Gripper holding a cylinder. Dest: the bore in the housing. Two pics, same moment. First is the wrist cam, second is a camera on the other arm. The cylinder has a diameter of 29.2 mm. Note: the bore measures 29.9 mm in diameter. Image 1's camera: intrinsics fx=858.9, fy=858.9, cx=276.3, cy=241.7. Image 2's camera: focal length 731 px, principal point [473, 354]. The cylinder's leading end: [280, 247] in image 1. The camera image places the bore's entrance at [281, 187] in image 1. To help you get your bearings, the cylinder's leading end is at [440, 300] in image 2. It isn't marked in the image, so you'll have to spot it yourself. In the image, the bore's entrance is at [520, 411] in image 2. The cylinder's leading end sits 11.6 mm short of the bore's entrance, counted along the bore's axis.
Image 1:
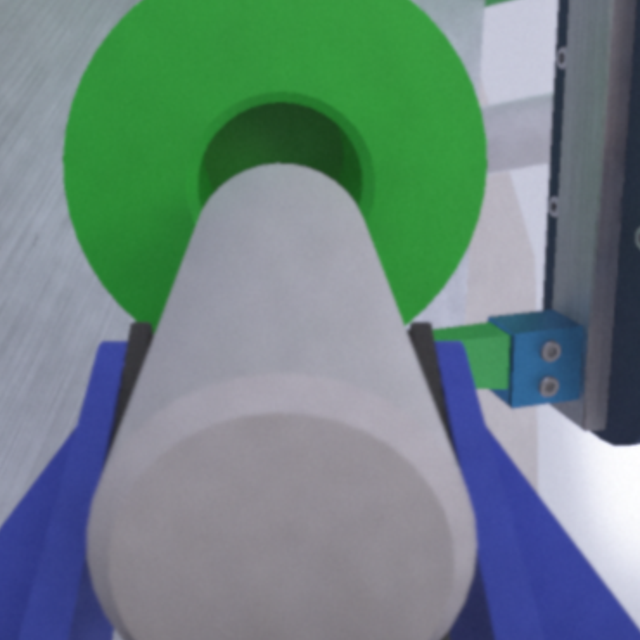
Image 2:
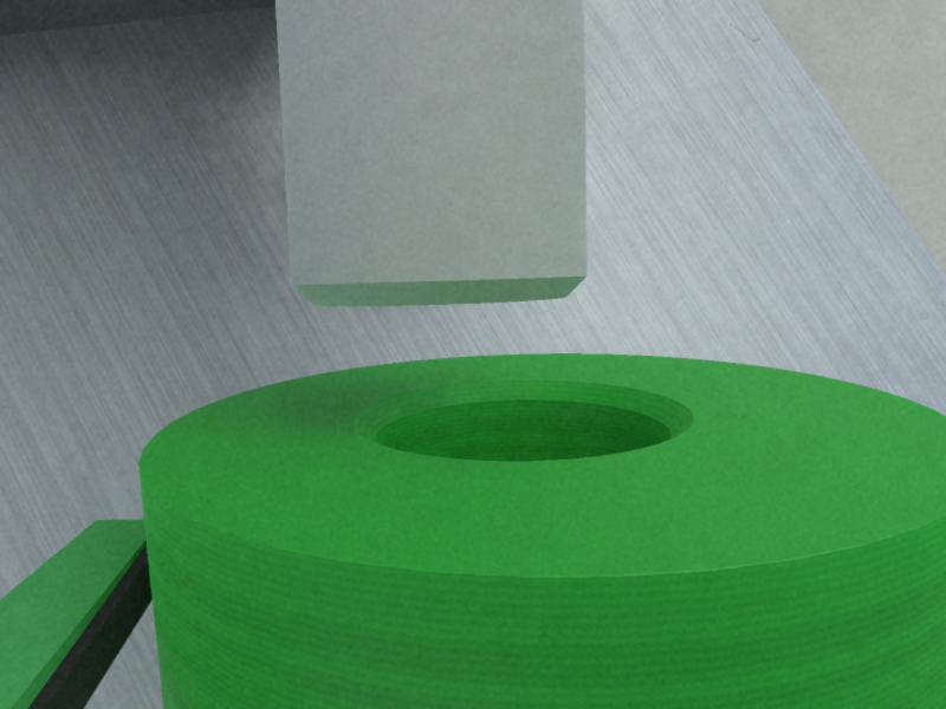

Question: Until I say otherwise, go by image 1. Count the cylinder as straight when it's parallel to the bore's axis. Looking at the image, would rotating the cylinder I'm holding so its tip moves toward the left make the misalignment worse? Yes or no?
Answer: No

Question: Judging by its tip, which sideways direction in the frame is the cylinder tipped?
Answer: Right

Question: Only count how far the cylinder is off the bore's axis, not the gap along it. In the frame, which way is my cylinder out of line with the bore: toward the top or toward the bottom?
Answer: bottom

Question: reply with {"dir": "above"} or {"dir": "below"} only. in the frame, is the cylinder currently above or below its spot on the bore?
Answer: {"dir": "below"}
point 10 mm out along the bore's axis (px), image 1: [283, 199]
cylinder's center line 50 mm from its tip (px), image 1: [281, 369]
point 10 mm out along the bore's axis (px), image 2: [518, 314]
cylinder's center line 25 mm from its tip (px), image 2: [432, 42]
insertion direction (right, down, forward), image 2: [0.03, 0.99, 0.15]
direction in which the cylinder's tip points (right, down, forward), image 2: [0.03, 0.99, 0.11]
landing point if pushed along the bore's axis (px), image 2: [445, 412]
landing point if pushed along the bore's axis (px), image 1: [277, 229]
